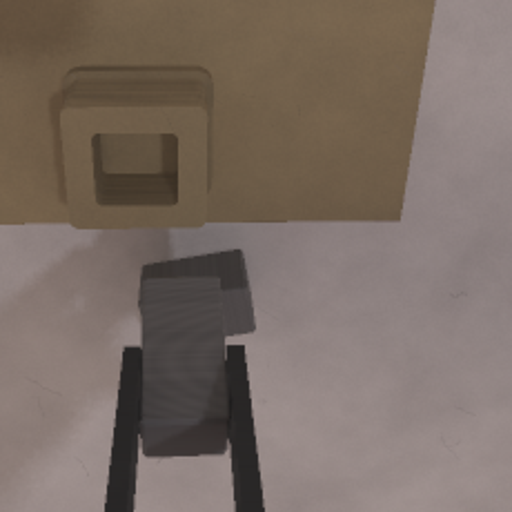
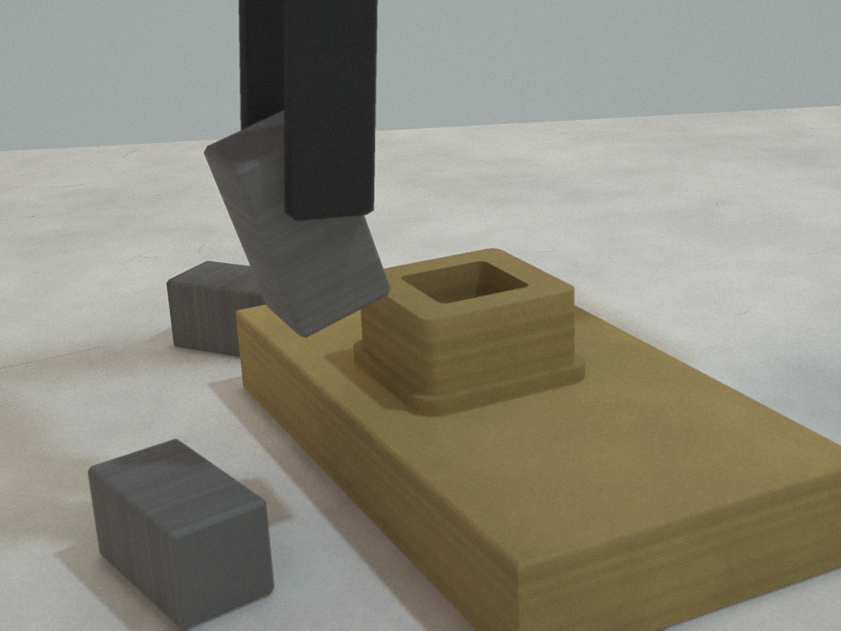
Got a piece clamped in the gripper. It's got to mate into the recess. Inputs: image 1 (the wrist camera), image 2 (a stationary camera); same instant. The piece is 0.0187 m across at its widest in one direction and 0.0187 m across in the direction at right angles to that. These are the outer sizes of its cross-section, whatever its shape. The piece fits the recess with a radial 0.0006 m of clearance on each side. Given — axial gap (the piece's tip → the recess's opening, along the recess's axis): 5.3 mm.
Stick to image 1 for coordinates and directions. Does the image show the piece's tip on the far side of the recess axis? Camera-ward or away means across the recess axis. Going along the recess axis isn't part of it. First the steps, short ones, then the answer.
Image 1: tip at (181, 295), recess at (135, 170)
Image 2: tip at (329, 301), recess at (463, 281)
Let g be the gap along the axis, d the offset away from image 1's camera, and s the offset to the right in image 1
s ≈ 12.5 mm
In image 1 it looks 29.3 mm out along the axis: 0.54 g + 0.84 d - 0.06 s = 29.3
In image 2 it looks -2.8 mm out along the axis: 0.95 g - 0.13 d - 0.29 s = -2.8
Solving: g = 5.3 mm, d = 32.4 mm
So: yes
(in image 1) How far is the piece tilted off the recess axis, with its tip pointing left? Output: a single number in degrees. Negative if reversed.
2
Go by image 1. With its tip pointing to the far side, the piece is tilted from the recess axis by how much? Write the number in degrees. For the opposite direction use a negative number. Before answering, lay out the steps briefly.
Tip at (181, 295)
30 mm back along its center line: (184, 422)
If it were straight, that would be at (181, 399)
The difference has a component of 28.9 px to the far side
At about 3.35 px/mm, that's 28.9 / 3.35 = 8.6 mm
Its back end leans asin(8.6 / 30) = 17° that way, so its tip points to the near side
So: -17
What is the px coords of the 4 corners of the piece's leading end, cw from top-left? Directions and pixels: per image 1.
(146, 277), (216, 275), (213, 311), (148, 313)
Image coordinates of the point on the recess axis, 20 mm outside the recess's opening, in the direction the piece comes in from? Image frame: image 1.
(129, 222)
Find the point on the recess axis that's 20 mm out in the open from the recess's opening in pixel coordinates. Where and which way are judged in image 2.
(460, 184)
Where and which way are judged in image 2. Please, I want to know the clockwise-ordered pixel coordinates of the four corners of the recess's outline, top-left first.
(397, 276), (483, 260), (531, 285), (441, 304)
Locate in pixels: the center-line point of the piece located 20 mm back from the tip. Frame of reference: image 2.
(292, 206)
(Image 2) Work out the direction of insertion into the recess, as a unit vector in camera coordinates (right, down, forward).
[0.05, 0.94, 0.34]
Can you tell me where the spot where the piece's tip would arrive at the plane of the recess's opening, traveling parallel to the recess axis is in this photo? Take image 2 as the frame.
(331, 328)
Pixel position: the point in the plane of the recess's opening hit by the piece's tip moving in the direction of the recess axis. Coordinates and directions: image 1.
(181, 280)
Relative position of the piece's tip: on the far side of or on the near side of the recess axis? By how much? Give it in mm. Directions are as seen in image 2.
23.1 mm to the near side
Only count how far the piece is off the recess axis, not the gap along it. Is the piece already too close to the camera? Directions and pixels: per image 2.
Yes
